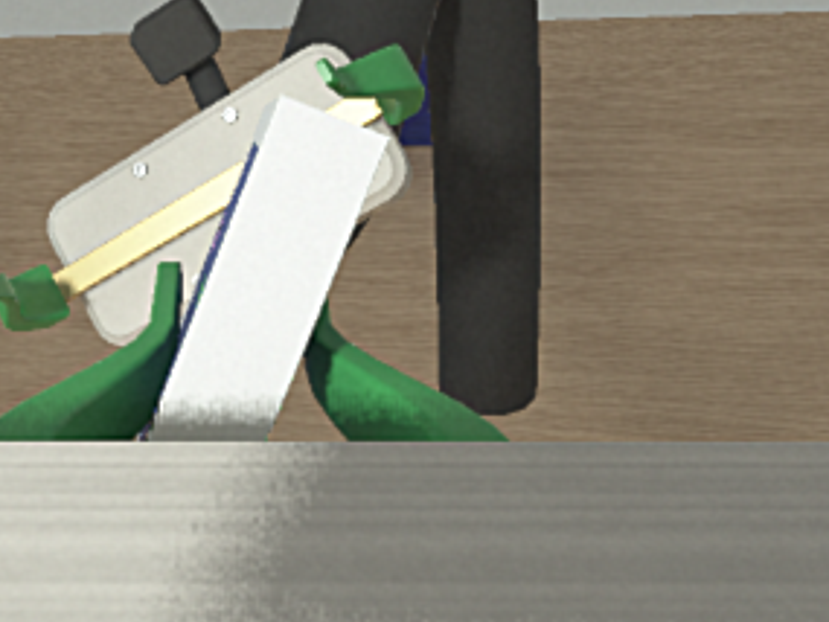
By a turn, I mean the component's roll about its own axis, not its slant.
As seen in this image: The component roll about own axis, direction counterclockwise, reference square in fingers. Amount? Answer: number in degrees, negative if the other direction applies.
-21
